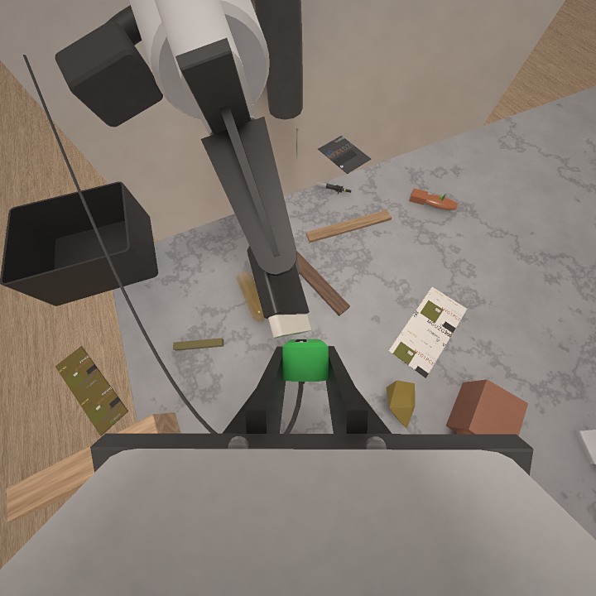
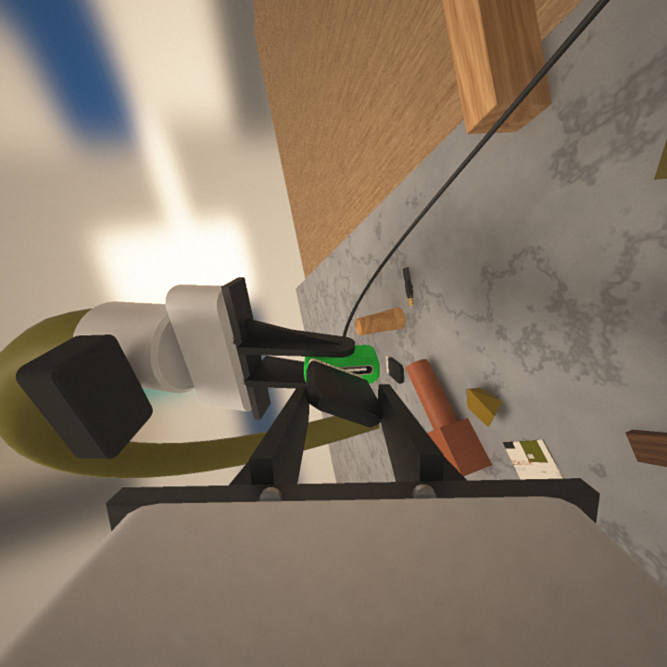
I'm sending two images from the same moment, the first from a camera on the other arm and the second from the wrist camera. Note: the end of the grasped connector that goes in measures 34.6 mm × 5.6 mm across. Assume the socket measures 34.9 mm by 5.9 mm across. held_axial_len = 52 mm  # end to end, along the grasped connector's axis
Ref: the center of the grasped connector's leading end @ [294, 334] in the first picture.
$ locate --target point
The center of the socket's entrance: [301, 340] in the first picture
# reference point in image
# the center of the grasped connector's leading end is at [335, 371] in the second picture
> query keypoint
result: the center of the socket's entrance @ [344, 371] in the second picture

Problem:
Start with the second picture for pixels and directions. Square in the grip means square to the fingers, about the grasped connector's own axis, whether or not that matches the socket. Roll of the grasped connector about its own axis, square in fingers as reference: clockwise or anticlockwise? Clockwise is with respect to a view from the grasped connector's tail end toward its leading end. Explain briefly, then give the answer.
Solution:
Across its leading end, its midline runs from [309, 361] to [361, 380]
Square in the fingers, that would run from [307, 373] to [363, 369]
So it's rolled about 25° clockwise
Answer: Clockwise
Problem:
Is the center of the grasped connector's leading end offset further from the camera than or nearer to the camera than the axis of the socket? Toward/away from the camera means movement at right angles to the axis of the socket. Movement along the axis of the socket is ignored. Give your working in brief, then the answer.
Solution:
The second picture: leading end at [335, 371], socket at [344, 371]
The first picture: leading end at [294, 334], socket at [301, 340]
Let g be the gap along the axis, d the offset away from the second picture's camera, and s the offset to the right in the second picture
s ≈ -5.3 mm
In the second picture it looks -1.0 mm out along the axis: 0.59 g + 0.81 d + 0.02 s = -1.0
In the first picture it looks 3.4 mm out along the axis: 1.0 g + 0.04 s = 3.4
Solving: g = 3.6 mm, d = -3.7 mm
Answer: Nearer
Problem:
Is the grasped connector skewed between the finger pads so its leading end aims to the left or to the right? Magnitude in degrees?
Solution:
Left, 6°
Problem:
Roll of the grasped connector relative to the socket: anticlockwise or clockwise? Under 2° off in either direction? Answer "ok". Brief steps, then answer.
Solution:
Across its leading end, its midline runs from [309, 361] to [361, 380]
Matched to the socket, that would run from [307, 373] to [363, 368]
So it's rolled about 27° clockwise
Answer: Clockwise
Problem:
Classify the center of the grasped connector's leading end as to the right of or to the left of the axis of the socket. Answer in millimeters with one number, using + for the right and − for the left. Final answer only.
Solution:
-5.3
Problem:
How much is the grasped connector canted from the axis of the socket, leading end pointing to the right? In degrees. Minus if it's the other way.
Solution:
-4
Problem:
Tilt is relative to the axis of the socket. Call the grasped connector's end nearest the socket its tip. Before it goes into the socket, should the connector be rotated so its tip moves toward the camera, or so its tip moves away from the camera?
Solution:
It should be rotated so its tip moves toward the camera.
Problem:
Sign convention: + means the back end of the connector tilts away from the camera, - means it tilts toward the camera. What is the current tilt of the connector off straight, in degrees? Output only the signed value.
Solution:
-15
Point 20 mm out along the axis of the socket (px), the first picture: [300, 303]
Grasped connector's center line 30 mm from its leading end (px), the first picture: [279, 280]
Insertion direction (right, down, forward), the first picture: [0.01, 0.99, -0.13]
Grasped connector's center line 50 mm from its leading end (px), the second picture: [347, 410]
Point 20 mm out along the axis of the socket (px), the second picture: [347, 392]
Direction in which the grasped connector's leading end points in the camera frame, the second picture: [-0.09, -0.21, 0.97]
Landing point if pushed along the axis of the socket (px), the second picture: [335, 367]
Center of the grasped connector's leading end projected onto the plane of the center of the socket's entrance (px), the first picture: [294, 340]
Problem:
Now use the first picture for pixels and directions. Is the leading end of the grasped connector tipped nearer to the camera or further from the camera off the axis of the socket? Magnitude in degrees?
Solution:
Nearer, 4°
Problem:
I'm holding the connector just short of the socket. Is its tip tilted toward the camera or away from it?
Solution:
Toward the camera.
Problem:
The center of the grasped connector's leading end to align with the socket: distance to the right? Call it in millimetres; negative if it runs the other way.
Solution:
3.6
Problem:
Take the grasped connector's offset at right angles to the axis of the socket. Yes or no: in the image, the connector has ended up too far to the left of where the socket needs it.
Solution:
Yes
